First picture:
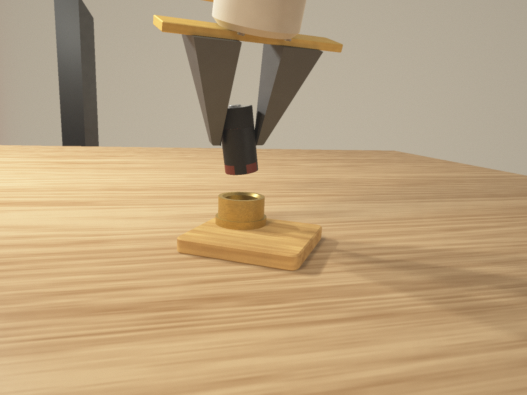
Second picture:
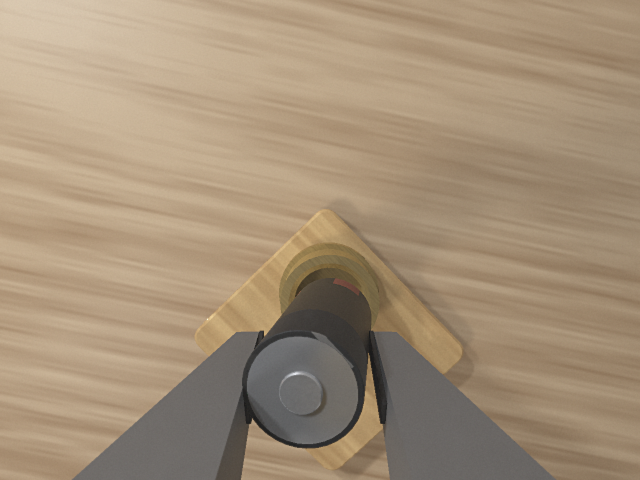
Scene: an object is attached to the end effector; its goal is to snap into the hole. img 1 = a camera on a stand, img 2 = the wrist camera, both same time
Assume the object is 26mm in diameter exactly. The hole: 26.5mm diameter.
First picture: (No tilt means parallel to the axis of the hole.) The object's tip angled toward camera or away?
away
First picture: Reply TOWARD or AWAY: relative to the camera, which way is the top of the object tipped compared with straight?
TOWARD
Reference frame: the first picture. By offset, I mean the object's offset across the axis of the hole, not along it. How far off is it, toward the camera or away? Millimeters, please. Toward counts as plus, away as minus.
-0.9 mm
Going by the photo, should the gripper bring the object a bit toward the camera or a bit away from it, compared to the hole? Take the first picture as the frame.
A bit toward the camera, 0.9 mm.
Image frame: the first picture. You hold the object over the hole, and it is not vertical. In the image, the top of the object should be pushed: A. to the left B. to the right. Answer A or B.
B
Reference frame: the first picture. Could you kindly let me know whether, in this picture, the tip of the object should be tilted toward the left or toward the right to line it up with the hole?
The tip should be tilted toward the left.
